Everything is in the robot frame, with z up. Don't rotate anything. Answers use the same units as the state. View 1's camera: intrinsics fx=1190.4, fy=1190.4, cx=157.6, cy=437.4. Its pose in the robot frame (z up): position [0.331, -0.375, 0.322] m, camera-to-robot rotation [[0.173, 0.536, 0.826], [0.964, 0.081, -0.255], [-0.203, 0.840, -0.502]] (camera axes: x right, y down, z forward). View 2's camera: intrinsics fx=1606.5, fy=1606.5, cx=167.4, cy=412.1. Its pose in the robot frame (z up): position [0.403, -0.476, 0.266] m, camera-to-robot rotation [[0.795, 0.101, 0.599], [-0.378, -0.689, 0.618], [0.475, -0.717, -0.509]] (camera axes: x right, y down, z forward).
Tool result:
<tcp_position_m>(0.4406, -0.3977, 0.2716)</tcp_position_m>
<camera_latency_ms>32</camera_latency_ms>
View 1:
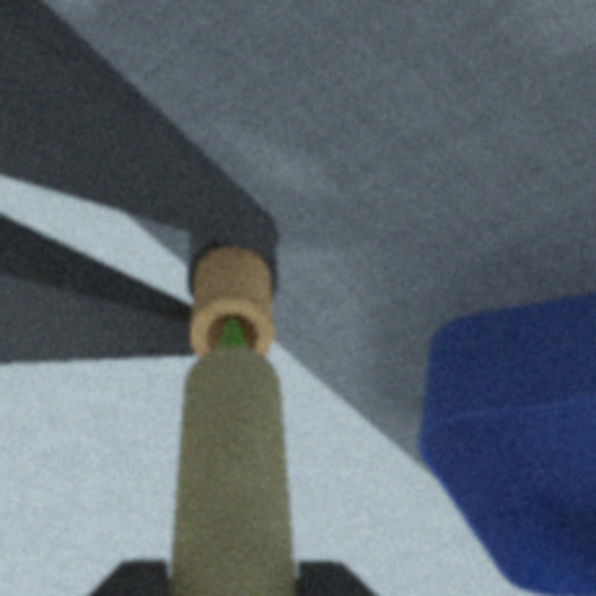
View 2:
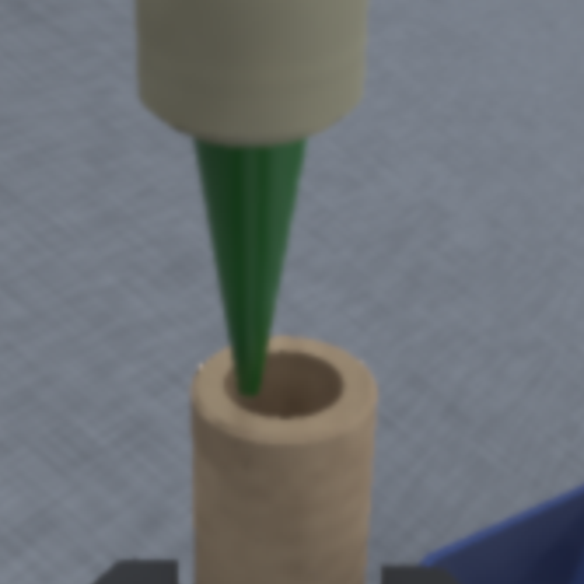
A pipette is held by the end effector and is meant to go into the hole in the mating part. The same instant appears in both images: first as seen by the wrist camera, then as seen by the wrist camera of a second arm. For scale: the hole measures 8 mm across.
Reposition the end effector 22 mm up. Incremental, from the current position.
(0.0000, 0.0000, 0.0220)
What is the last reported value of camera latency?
32 ms
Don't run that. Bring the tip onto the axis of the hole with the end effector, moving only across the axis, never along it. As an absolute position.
(0.4429, -0.3978, 0.2728)
